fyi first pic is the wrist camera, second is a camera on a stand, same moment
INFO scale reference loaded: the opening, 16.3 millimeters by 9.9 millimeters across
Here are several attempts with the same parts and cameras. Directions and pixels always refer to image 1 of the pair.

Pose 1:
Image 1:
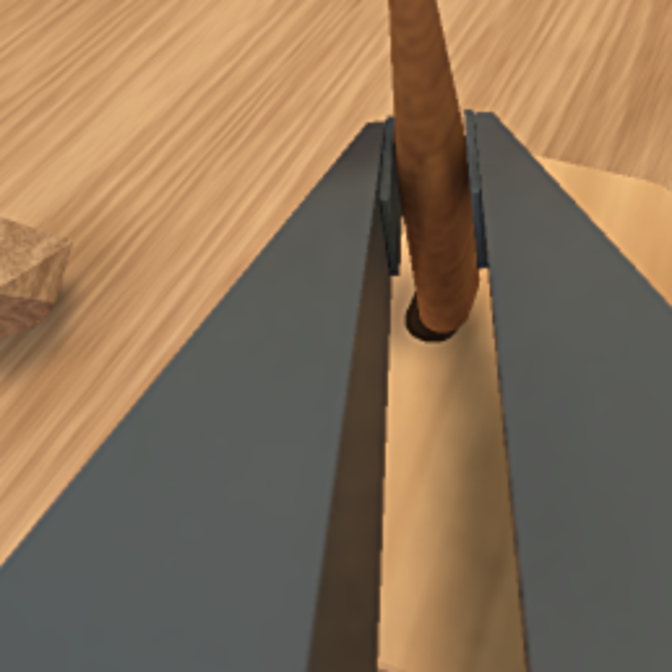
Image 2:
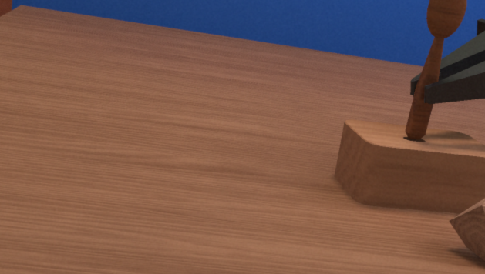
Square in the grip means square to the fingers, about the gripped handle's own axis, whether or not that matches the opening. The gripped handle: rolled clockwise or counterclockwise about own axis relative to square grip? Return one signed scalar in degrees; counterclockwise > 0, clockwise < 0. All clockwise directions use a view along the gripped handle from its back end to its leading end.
-19

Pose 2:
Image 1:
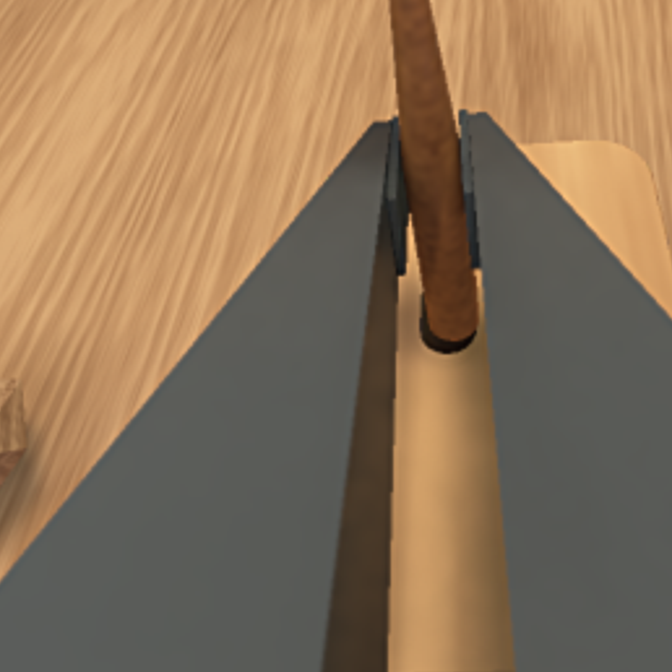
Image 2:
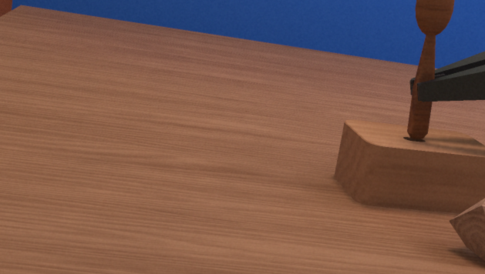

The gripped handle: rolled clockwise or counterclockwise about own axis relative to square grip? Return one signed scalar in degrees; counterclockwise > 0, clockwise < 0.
0

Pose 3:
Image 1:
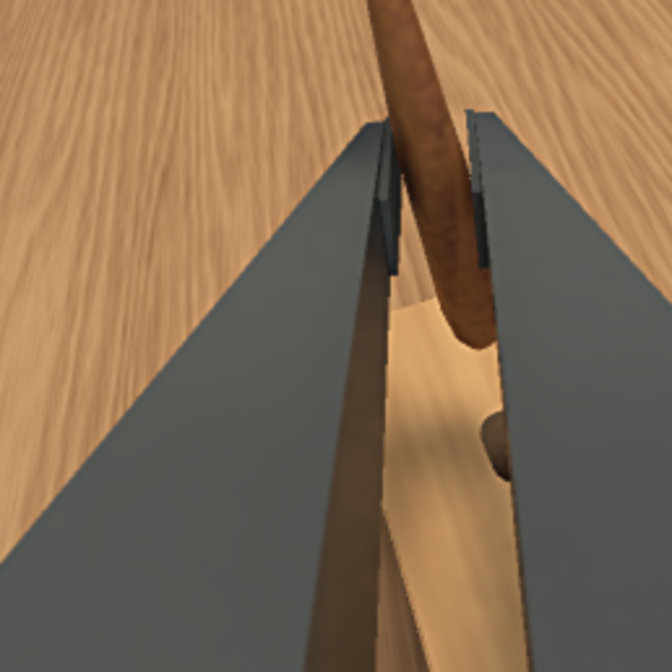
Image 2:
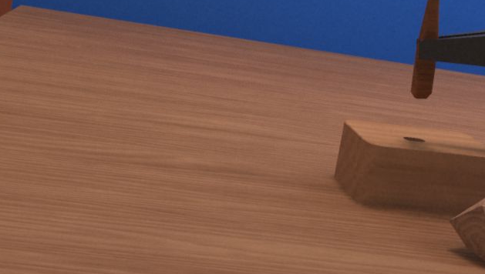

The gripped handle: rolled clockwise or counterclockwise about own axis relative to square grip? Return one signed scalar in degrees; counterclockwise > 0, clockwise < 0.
+19
